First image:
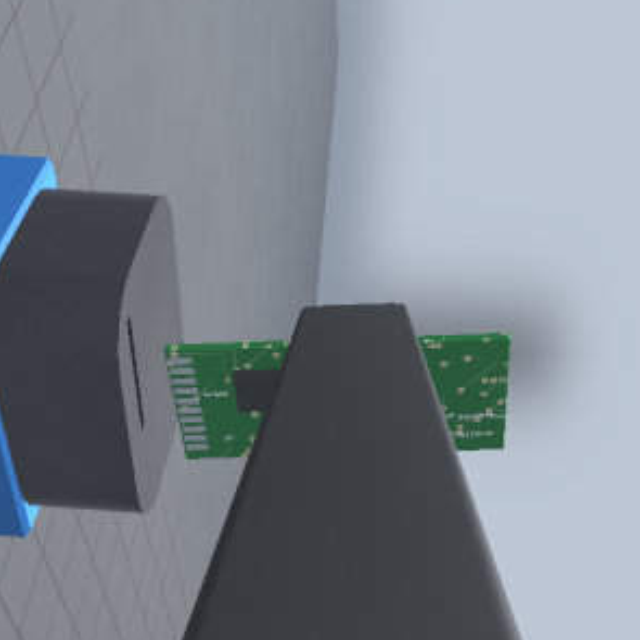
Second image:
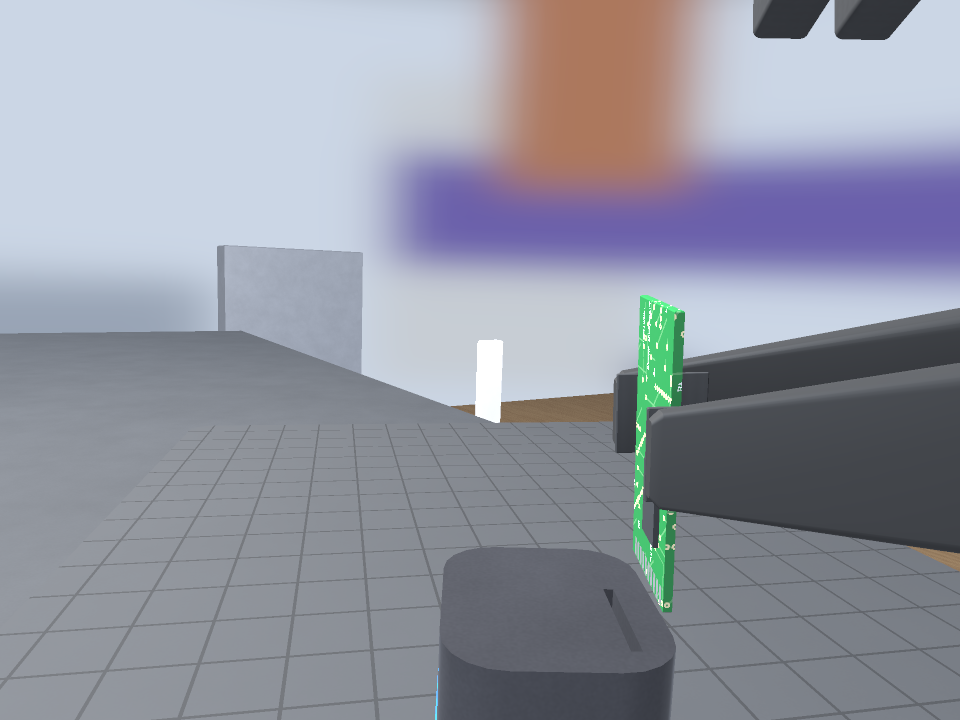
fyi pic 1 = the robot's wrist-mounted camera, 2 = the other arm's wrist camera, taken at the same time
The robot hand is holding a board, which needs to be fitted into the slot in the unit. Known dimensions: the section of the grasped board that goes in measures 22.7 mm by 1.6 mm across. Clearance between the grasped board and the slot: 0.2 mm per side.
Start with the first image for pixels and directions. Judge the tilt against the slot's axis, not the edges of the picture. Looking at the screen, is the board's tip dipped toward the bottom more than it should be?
Yes
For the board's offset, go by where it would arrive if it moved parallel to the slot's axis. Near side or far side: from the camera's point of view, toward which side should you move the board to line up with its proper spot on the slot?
Far side
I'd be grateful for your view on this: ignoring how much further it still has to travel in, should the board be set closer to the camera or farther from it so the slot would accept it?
farther
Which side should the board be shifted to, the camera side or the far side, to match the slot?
The far side, 3.3 mm.
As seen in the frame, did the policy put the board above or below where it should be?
Below
